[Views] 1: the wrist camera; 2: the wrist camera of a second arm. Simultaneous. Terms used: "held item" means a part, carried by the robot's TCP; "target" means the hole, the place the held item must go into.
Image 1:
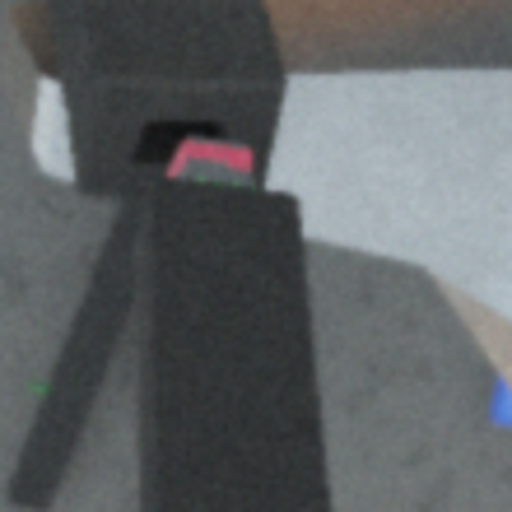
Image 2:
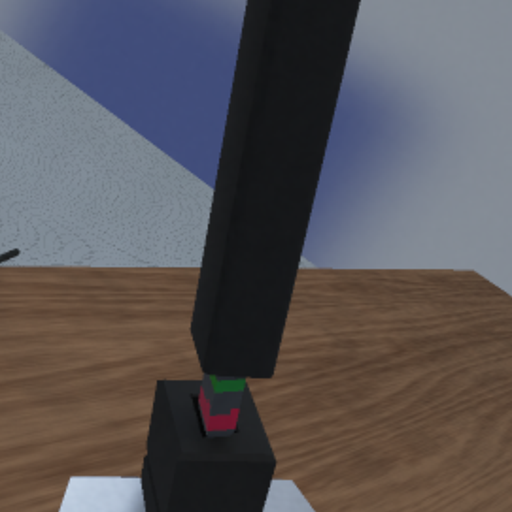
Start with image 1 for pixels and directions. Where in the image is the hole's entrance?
(181, 144)

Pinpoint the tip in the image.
(212, 154)

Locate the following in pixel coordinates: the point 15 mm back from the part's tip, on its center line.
(222, 333)

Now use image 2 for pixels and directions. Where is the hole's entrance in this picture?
(214, 415)

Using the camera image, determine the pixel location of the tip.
(215, 425)

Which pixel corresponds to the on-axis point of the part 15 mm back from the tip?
(253, 236)

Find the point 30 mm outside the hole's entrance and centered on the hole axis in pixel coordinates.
(306, 2)

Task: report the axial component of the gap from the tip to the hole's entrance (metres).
0.0003 m

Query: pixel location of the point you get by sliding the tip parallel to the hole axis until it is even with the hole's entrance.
(214, 428)

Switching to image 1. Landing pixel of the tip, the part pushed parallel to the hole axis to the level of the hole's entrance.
(211, 150)

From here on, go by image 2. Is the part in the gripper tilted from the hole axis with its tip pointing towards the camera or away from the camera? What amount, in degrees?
Towards, 5.8 degrees

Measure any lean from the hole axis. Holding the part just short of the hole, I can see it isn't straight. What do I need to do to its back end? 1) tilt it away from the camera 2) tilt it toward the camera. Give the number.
2

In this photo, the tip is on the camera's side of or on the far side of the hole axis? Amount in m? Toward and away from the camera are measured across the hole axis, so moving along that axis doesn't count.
Camera's side, 0.0016 m

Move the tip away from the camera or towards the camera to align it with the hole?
Away
